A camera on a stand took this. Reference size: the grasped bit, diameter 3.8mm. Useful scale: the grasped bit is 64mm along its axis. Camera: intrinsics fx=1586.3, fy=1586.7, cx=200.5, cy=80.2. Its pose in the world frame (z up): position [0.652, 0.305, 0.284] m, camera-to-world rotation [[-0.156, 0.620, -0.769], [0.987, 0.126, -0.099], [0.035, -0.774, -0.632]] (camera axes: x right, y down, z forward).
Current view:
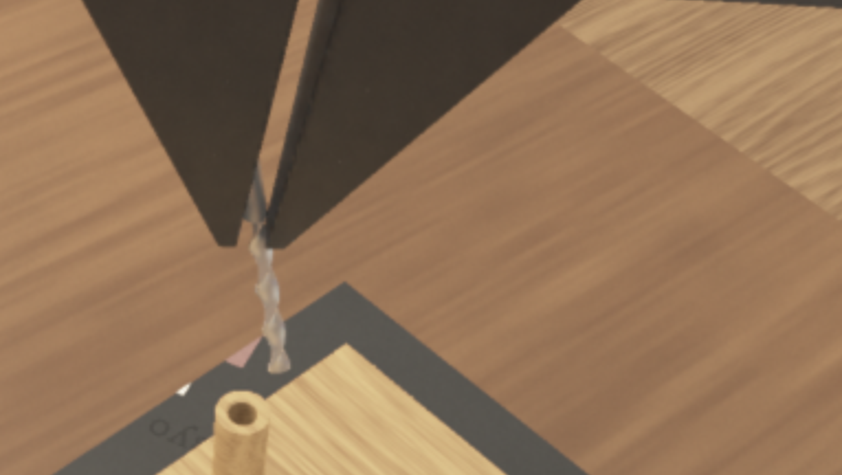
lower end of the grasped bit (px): (279, 368)
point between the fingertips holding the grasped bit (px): (250, 235)
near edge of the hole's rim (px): (241, 424)
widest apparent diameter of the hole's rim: 30 px
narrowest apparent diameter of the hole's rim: 23 px
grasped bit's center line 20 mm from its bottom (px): (266, 284)
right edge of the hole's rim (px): (257, 414)
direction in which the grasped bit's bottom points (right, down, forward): [0.13, 0.77, 0.63]
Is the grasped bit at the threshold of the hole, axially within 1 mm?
no
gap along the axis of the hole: 8.9 mm
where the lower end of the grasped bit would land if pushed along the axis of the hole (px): (275, 403)
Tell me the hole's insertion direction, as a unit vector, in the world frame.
[0.00, 0.00, -1.00]
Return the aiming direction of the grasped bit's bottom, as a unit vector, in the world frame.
[-0.03, 0.16, -0.99]
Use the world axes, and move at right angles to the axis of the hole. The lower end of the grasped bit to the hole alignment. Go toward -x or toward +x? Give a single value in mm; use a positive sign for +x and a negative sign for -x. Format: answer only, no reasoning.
2.8
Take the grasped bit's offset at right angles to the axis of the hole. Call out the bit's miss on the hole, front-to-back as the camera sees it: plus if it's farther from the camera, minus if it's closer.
+2.5 mm
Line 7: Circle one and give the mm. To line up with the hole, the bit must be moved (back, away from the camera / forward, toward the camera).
Forward, toward the camera, 2.5 mm
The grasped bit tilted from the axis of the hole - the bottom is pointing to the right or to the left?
right
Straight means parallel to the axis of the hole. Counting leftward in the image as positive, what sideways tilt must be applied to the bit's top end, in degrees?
-10°
